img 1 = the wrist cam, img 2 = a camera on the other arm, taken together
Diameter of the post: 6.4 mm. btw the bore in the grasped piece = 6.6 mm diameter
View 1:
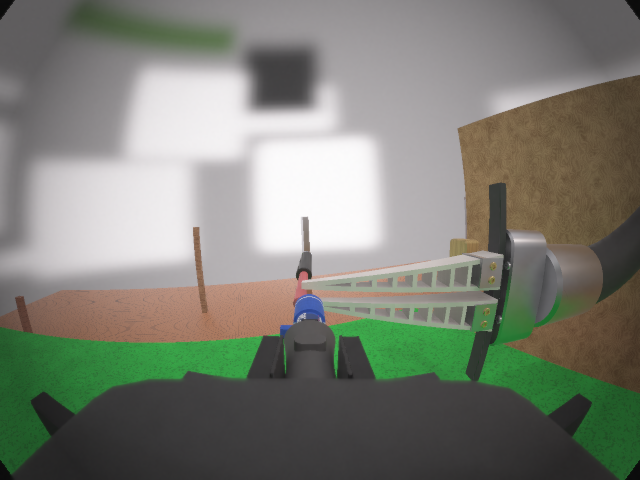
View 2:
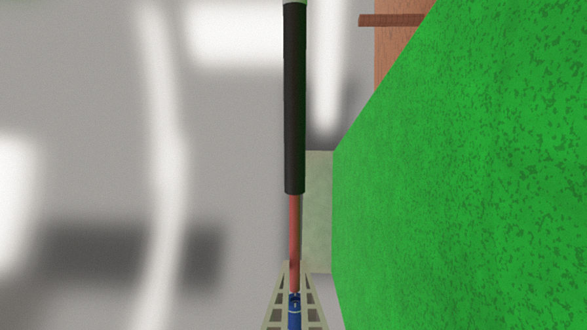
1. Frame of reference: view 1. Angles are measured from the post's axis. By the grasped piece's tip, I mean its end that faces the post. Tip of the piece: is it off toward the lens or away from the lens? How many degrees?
Toward the lens, 4°
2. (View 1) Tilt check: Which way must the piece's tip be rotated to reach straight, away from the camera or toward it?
The tip must be rotated 4° away from the camera.
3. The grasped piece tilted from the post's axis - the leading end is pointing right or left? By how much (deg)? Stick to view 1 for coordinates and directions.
Left, 1°
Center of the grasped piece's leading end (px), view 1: (309, 306)
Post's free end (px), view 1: (299, 303)
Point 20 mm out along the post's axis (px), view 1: (297, 320)
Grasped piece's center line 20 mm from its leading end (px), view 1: (309, 327)
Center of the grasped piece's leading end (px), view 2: (295, 299)
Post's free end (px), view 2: (294, 289)
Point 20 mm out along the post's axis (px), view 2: (294, 318)
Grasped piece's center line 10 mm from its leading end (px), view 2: (296, 314)
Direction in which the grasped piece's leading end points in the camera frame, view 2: [-0.07, -0.98, -0.19]
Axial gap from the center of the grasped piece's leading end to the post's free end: 3.2 mm
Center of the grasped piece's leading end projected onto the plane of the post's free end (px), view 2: (295, 294)
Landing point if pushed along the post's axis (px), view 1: (309, 304)
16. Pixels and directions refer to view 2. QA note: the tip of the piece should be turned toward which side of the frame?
Right
